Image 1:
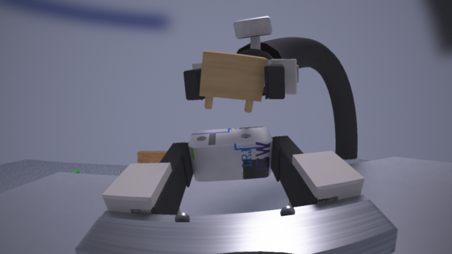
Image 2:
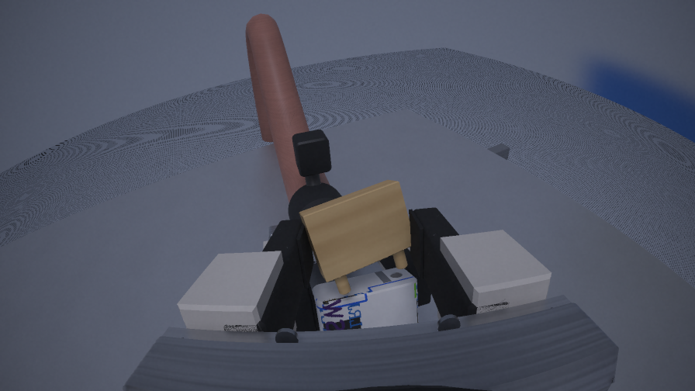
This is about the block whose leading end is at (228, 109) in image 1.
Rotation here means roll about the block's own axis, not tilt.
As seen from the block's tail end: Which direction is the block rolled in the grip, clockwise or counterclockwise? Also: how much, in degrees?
counterclockwise, 18°
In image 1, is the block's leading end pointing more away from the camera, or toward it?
away
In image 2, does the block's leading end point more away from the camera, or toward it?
away
